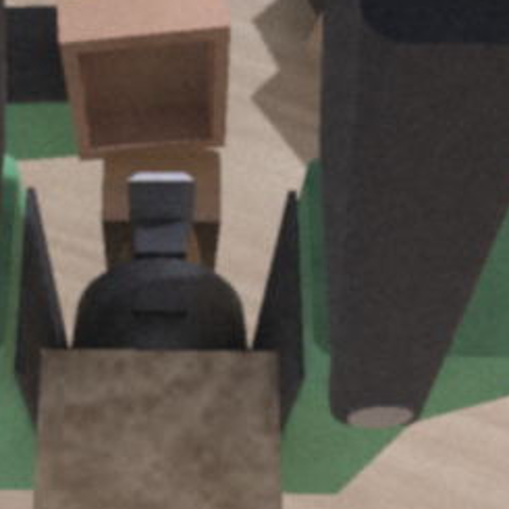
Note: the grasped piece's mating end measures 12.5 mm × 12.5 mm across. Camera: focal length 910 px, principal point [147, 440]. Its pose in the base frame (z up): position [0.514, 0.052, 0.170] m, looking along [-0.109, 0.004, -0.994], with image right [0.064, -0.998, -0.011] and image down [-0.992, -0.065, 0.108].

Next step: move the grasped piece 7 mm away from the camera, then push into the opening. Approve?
Not yet. That move goes the wrong way. Tilt the grasped piece's tail end 6° right and 6° toward the camera, pivoting on its leading end. Turn it 2° counterclockwise, as seen from its tail end. Move the grasped piece 7 mm toward the camera. Then slide it straight in.
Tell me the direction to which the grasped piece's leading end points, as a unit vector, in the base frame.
[0.91, 0.05, -0.42]
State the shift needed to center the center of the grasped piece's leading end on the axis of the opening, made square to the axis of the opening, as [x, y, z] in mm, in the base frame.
[3.4, 1.1, 5.9]
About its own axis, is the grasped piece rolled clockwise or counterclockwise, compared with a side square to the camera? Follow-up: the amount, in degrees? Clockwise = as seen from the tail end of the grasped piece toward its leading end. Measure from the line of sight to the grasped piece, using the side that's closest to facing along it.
0°
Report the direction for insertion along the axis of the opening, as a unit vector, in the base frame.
[0.85, 0.15, -0.51]
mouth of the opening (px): [149, 99]
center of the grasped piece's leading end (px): [161, 182]
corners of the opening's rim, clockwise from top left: [76, 53], [215, 39], [212, 139], [90, 151]
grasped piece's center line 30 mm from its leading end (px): [158, 432]
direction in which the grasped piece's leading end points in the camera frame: [0.02, -0.95, 0.32]
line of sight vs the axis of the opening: 45°
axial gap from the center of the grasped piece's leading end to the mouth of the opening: 6 mm
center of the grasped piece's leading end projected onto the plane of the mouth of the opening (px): [157, 143]
